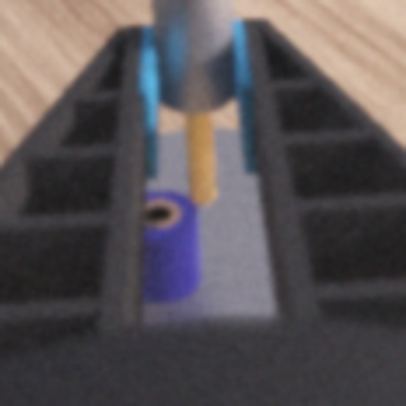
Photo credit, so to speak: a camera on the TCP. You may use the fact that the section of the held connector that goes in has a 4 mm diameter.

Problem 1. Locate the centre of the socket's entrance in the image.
[158, 214]

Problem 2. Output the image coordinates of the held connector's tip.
[202, 199]

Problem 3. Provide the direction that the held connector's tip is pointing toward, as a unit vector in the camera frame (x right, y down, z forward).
[0.04, 0.91, 0.40]

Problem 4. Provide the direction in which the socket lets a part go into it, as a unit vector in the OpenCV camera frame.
[0.04, 0.92, 0.40]

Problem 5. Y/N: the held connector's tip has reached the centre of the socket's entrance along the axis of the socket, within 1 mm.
No

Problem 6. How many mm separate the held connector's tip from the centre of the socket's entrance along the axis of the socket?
4.2 mm

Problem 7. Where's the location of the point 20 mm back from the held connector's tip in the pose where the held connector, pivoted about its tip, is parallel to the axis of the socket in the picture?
[196, 80]

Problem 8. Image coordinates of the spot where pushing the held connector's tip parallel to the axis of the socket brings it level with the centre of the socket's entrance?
[204, 223]

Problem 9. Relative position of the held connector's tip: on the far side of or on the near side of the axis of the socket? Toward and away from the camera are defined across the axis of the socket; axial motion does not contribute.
Near side

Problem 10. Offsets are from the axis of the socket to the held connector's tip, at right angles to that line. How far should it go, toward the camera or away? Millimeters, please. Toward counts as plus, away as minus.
-3.1 mm

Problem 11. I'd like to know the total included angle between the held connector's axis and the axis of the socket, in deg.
1
